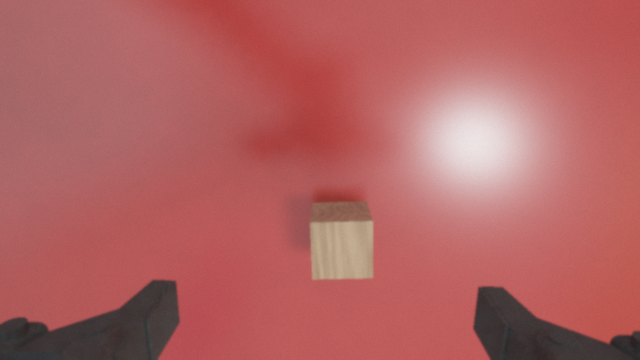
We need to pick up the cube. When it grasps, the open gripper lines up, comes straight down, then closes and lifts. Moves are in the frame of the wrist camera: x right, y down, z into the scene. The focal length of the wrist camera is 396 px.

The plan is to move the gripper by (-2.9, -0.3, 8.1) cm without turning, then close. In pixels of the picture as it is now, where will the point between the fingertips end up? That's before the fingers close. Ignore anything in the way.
(257, 241)

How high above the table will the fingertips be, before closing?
1.6 cm

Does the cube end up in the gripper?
No.

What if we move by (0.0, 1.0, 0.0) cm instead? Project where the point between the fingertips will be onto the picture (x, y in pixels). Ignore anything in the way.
(325, 345)

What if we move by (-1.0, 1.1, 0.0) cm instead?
(282, 351)

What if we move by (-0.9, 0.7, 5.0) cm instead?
(299, 279)

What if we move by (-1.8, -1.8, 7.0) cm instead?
(280, 208)

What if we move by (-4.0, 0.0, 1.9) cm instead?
(185, 283)

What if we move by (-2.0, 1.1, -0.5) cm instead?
(237, 358)

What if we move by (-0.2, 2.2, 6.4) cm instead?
(318, 309)

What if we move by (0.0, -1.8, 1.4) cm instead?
(325, 223)
